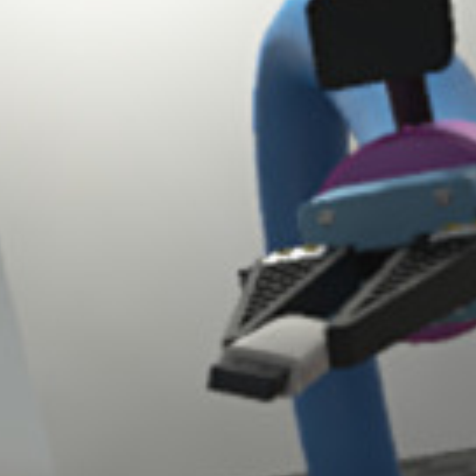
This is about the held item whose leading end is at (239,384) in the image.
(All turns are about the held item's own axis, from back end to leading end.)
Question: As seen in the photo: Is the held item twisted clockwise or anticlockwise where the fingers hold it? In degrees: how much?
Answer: 18° clockwise
